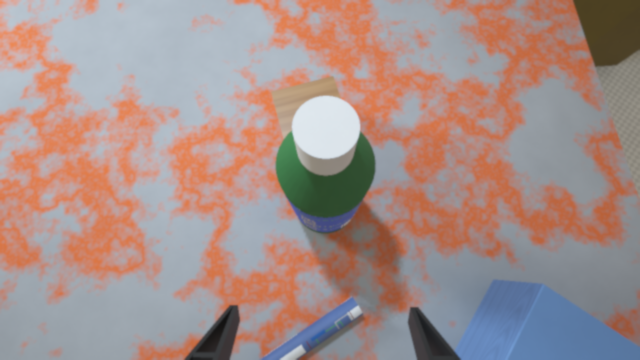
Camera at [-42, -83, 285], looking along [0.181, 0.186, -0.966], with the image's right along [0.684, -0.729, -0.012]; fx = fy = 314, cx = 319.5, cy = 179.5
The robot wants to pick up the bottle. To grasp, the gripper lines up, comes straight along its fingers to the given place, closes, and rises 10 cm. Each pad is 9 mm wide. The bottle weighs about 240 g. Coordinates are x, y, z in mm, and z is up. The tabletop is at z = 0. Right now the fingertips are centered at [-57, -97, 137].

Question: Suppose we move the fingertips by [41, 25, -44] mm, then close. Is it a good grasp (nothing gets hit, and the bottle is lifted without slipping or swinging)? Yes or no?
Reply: No
